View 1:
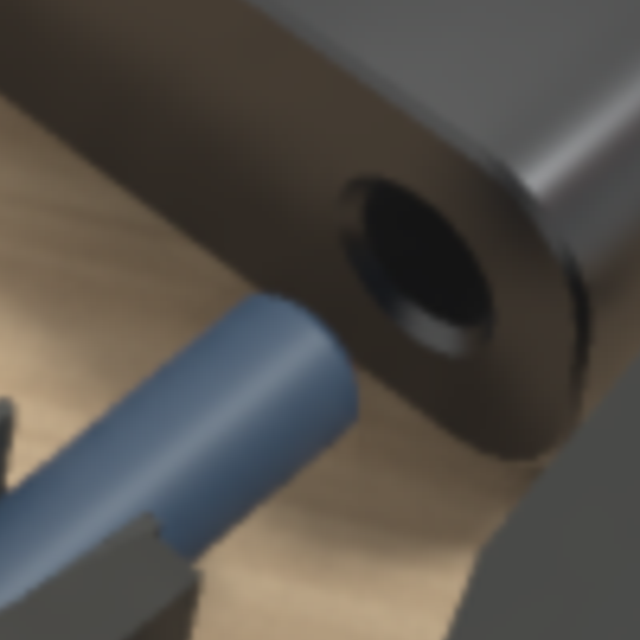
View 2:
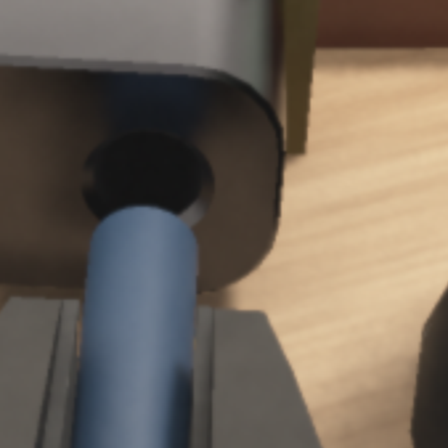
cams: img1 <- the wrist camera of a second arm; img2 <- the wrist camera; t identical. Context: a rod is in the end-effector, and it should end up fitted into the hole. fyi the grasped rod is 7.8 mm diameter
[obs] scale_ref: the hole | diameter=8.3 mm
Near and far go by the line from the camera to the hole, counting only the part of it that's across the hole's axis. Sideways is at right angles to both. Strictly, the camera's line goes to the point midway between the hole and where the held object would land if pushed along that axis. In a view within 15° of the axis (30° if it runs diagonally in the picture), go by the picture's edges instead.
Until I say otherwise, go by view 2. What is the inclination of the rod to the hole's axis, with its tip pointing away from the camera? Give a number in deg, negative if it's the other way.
0.0
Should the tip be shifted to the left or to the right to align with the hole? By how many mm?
left, 0.1 mm
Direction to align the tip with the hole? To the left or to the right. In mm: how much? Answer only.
left, 0.1 mm
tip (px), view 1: (307, 355)
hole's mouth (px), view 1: (414, 265)
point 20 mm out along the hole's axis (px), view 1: (120, 509)
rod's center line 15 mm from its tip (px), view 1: (80, 544)
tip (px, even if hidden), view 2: (144, 244)
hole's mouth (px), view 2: (147, 184)
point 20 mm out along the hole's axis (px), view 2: (134, 352)
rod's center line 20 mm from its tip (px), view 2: (131, 424)
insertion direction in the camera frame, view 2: [0.05, -0.60, 0.80]
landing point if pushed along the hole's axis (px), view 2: (148, 183)
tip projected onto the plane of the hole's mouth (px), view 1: (415, 265)
